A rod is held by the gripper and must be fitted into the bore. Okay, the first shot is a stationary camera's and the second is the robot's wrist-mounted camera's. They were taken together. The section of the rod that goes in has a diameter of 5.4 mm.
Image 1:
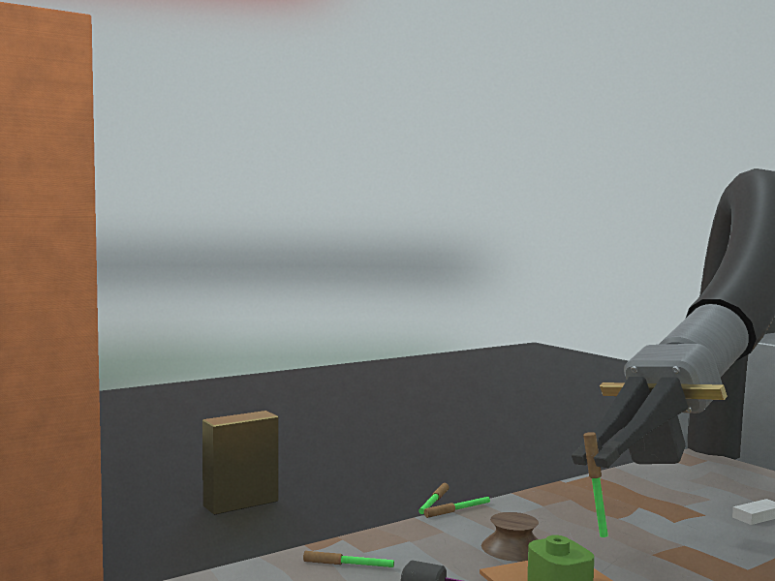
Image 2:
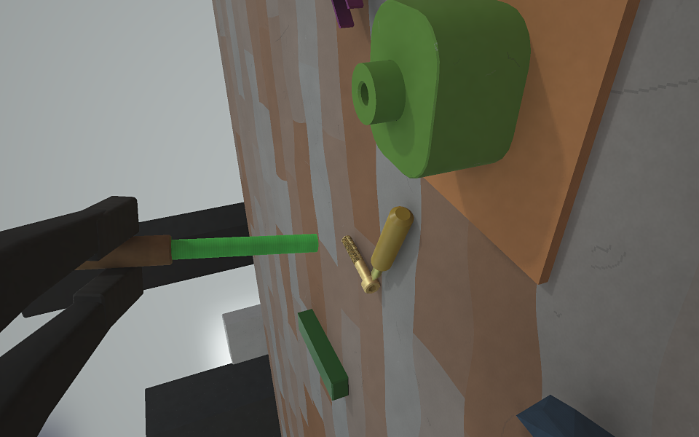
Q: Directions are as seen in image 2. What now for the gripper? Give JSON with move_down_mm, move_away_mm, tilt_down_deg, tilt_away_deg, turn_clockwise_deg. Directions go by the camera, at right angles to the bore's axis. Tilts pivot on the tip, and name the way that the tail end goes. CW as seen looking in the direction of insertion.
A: {"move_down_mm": -38.4, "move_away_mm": -13.8, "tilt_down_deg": 10, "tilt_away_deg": -2, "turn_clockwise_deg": 0}
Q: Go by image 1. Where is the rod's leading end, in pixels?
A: [603, 535]
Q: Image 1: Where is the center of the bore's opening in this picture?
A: [557, 539]
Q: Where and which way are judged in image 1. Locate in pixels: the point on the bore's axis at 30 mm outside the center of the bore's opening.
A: [559, 498]
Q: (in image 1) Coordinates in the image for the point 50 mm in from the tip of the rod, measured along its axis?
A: [593, 461]
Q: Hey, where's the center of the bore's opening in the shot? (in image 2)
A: [363, 94]
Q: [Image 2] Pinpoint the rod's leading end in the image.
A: [316, 242]
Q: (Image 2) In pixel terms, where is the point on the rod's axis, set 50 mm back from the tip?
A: [130, 251]
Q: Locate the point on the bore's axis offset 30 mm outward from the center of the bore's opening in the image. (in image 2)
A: [253, 109]
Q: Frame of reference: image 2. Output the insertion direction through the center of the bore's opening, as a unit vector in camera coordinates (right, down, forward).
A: [0.92, -0.20, 0.32]
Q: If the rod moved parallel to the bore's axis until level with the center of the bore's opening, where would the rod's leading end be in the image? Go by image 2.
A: [369, 230]
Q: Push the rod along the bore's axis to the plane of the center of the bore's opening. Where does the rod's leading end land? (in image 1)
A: [602, 560]
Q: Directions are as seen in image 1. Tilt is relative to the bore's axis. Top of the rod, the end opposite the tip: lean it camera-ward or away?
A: Camera-ward
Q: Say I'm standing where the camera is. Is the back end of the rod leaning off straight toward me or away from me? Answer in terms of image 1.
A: Away
